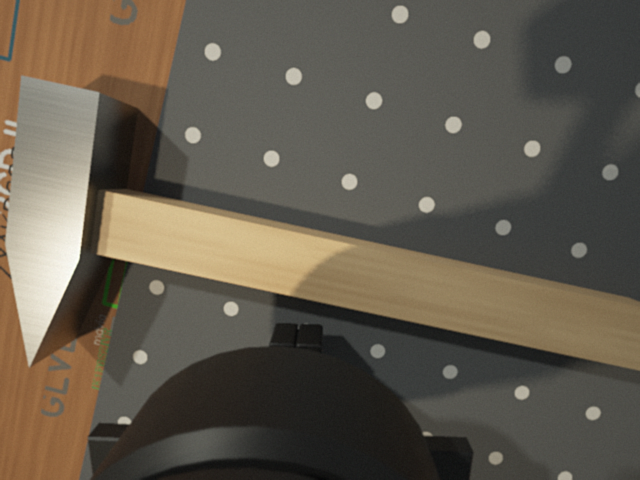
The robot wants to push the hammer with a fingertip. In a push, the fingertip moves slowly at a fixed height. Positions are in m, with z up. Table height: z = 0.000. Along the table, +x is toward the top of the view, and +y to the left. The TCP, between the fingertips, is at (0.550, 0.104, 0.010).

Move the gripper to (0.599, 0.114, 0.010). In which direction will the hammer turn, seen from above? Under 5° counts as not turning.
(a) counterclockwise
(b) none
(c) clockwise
a

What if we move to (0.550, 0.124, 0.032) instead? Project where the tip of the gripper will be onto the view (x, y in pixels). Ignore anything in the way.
(237, 370)
